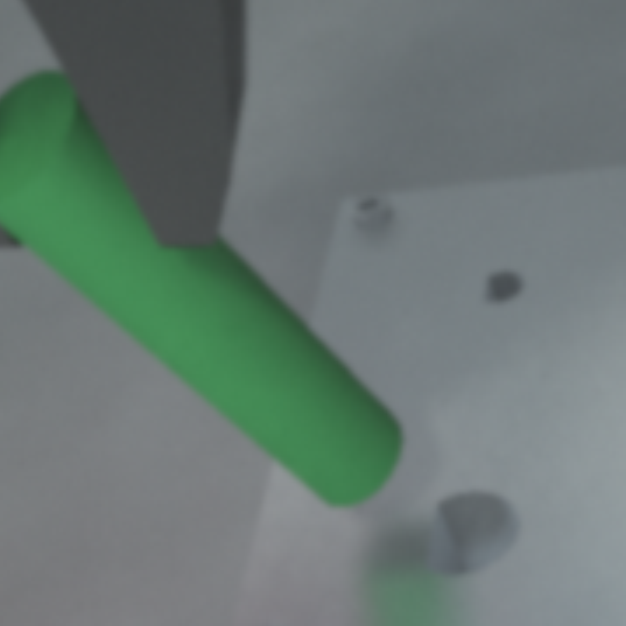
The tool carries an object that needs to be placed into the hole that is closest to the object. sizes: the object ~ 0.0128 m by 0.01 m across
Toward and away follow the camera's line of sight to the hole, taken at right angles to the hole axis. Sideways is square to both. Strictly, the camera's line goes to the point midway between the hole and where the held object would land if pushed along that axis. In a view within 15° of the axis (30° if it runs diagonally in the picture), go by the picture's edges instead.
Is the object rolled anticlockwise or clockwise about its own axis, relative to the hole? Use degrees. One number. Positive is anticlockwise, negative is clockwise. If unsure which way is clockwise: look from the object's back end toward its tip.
-1

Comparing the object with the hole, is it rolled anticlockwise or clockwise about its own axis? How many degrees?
1° clockwise

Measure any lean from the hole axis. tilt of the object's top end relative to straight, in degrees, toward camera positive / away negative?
+5°

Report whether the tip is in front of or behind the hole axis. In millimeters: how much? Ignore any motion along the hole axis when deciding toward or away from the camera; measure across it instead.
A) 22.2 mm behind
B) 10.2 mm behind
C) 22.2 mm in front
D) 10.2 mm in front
B

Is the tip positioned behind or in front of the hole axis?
Behind

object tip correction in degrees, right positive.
-19

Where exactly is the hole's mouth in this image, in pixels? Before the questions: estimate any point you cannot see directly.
[464, 532]

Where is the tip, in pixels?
[356, 457]

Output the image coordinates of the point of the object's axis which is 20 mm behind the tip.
[219, 328]

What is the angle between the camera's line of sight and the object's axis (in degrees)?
53

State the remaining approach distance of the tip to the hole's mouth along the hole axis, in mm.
6.4 mm

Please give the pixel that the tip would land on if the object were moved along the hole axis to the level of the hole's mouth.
[378, 502]

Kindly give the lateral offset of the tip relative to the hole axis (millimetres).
12.7

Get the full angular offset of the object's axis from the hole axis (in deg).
19
